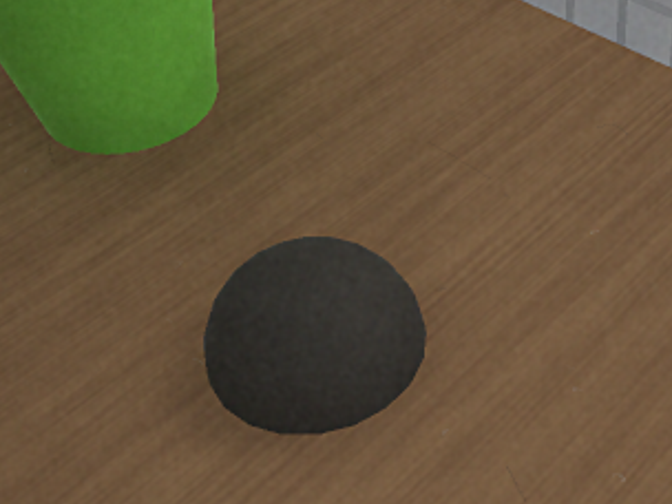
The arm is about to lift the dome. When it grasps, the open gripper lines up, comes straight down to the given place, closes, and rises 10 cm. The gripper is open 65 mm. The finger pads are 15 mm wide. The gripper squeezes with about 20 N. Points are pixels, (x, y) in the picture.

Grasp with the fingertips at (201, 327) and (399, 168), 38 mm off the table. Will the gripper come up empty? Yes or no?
Yes
